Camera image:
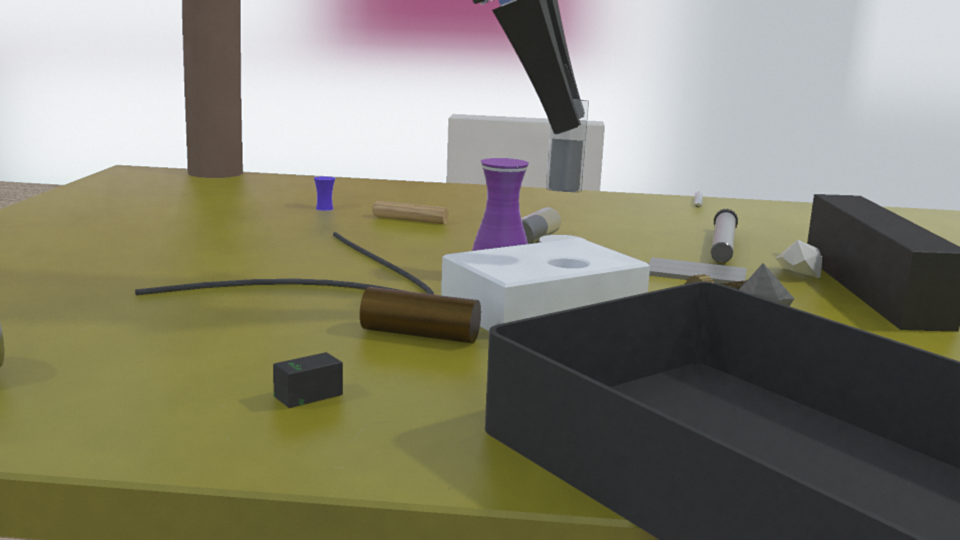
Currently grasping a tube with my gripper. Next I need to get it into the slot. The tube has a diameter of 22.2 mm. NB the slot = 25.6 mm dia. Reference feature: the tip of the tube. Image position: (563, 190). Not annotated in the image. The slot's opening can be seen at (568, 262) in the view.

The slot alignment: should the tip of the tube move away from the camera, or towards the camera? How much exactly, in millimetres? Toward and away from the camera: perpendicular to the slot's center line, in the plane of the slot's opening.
Unclear from this view: probably between 7.0 mm towards and 3.0 mm away. A closer look or another angle would help.

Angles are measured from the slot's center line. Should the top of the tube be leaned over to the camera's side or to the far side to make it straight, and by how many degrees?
To the camera's side, 8 degrees.

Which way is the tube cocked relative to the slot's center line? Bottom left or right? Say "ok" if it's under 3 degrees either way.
ok

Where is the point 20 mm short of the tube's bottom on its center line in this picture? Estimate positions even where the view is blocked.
(566, 157)

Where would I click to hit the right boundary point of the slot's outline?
(588, 263)

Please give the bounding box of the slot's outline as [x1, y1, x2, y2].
[547, 256, 588, 268]

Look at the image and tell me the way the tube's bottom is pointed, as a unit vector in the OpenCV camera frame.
[-0.07, 0.99, 0.14]

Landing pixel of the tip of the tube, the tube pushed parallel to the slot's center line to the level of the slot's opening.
(559, 261)
